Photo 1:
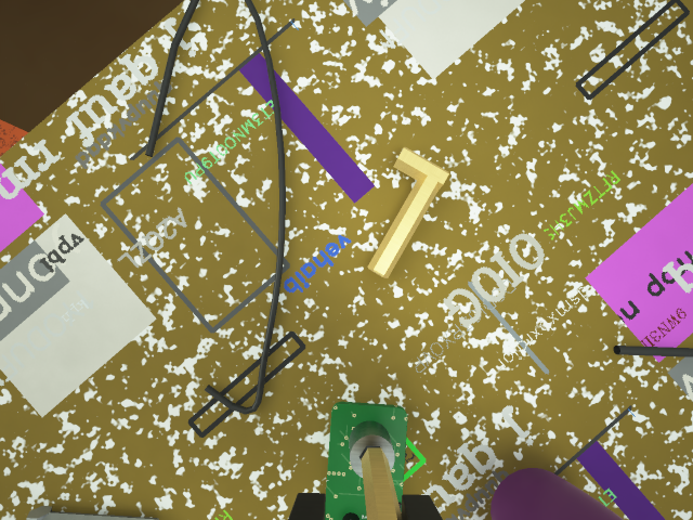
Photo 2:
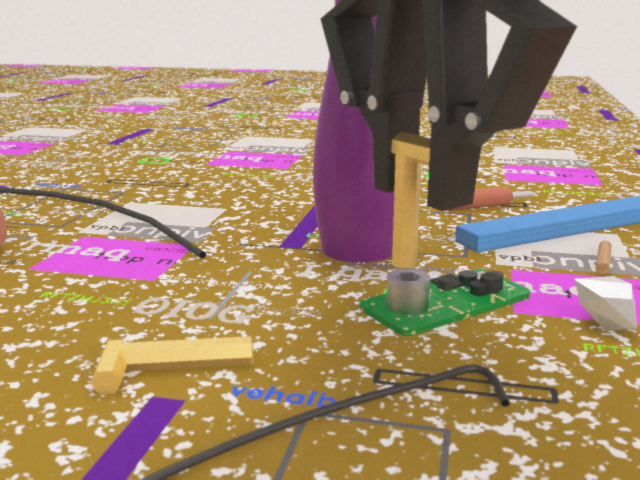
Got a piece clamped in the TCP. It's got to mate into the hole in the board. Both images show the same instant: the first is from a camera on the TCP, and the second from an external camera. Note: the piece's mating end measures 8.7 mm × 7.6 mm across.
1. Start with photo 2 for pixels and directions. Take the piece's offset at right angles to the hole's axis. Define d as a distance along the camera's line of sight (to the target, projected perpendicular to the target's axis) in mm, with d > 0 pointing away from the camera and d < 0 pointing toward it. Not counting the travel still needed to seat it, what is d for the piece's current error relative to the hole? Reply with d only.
-1

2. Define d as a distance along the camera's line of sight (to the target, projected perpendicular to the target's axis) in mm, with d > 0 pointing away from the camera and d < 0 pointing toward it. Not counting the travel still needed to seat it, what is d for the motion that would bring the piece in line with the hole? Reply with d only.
1

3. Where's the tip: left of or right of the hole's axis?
Left

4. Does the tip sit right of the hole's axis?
No

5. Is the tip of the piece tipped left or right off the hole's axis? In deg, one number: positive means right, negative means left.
0
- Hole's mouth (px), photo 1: (372, 457)
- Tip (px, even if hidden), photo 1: (374, 458)
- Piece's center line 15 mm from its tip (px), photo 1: (379, 487)
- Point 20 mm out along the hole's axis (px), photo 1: (378, 495)
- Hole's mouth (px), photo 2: (408, 276)
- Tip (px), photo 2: (404, 265)
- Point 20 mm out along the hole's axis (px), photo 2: (410, 222)
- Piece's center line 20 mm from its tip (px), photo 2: (406, 210)
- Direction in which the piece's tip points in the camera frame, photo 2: [0.00, 0.94, 0.34]
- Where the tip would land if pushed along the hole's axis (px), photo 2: (403, 277)
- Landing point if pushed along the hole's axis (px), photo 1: (373, 451)
